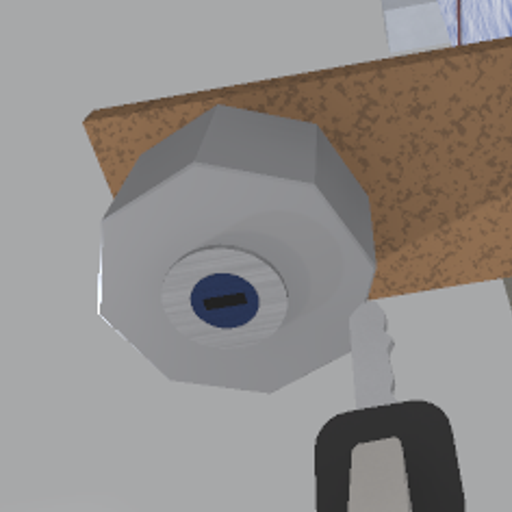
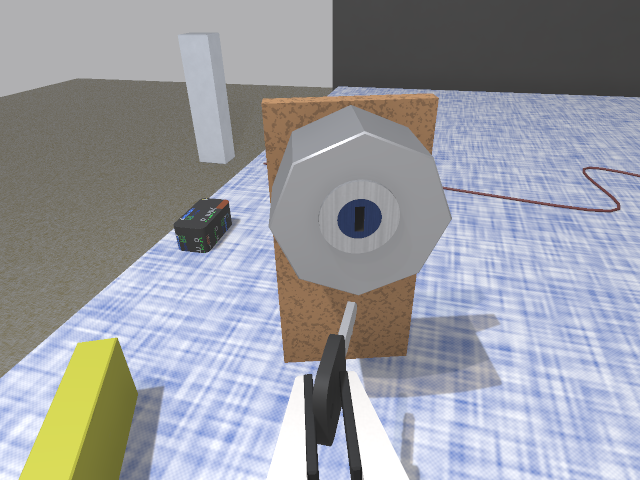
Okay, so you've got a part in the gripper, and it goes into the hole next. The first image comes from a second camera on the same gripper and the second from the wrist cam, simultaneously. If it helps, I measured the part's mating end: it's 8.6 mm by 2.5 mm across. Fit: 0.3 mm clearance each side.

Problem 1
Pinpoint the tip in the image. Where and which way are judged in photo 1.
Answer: (369, 305)
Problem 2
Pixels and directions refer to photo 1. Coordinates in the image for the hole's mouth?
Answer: (225, 301)
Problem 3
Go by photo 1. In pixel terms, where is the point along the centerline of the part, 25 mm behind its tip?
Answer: (381, 416)
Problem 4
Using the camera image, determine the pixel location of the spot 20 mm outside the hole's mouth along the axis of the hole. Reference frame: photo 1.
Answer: (211, 364)
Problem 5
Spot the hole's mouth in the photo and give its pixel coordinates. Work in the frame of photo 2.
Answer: (359, 219)
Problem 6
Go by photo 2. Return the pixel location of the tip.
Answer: (353, 306)
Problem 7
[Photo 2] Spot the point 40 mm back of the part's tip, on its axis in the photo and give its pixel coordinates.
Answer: (327, 400)
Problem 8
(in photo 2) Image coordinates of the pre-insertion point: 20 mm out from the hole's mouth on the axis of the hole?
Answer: (369, 252)
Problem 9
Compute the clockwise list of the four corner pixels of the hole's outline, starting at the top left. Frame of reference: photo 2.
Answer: (355, 206), (364, 206), (363, 231), (354, 231)
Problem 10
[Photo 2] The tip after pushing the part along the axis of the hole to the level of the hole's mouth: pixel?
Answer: (350, 293)
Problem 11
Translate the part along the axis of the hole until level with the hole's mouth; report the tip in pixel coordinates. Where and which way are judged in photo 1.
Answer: (367, 286)
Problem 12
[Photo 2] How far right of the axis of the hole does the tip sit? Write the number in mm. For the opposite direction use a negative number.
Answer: -8.8
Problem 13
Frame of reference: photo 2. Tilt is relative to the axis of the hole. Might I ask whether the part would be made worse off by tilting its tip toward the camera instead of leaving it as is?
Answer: No
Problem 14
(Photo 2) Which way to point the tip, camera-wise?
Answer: Toward the camera.
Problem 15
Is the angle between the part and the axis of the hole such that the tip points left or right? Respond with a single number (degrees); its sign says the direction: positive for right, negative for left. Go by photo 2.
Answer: 16.5
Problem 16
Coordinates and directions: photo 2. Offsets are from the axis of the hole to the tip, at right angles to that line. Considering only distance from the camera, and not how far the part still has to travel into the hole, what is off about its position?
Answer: It is too far from the camera
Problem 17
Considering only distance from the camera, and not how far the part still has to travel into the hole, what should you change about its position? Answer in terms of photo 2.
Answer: Move it closer to the camera
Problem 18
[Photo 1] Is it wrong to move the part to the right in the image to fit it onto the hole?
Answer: Yes
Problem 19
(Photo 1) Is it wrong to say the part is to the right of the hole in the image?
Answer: No
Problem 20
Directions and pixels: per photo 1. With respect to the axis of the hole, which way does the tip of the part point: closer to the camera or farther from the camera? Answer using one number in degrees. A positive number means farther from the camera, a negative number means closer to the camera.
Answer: -16.7
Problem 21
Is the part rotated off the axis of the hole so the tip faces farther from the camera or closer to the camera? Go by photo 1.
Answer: Closer
